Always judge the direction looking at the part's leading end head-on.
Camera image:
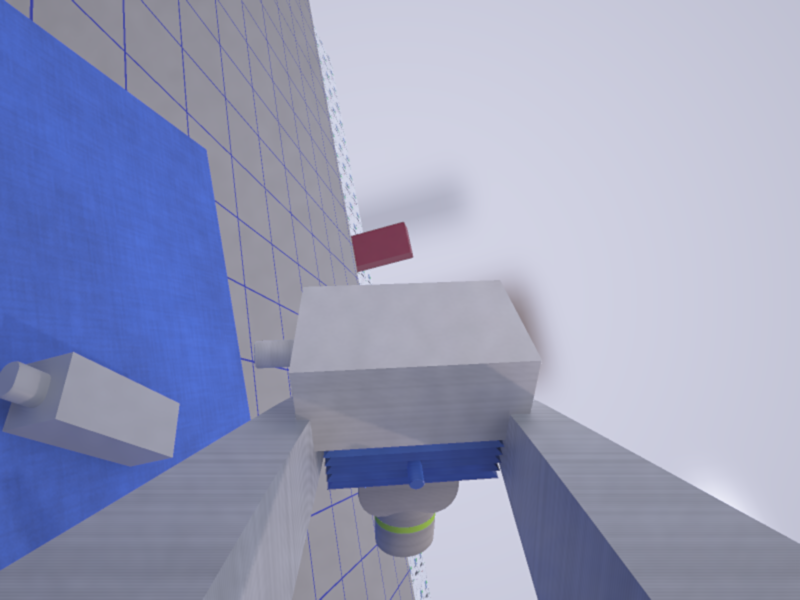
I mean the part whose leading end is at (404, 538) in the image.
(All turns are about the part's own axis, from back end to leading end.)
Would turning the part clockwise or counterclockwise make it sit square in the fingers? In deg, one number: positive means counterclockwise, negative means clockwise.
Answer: 5
